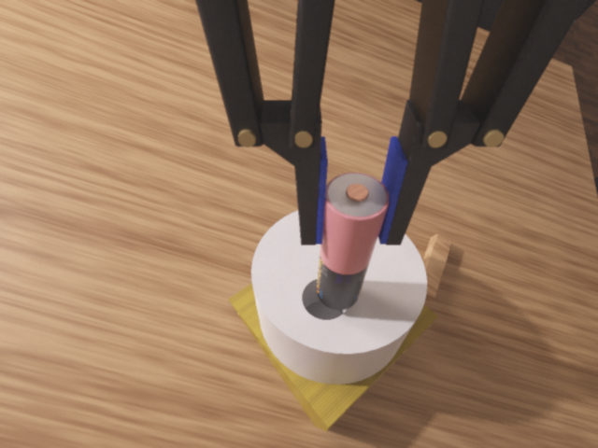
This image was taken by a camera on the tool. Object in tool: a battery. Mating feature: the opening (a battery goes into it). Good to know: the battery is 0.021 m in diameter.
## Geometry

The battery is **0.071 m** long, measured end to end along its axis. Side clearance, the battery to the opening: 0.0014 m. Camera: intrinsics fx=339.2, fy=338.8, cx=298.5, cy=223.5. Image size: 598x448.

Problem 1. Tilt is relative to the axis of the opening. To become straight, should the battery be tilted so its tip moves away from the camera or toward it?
It should be tilted so its tip moves toward the camera.

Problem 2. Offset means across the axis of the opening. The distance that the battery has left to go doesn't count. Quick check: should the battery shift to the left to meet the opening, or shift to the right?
It should shift to the left.

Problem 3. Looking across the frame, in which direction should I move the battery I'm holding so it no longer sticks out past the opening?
To the left.

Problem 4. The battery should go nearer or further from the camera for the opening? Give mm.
Nearer, 1.4 mm.
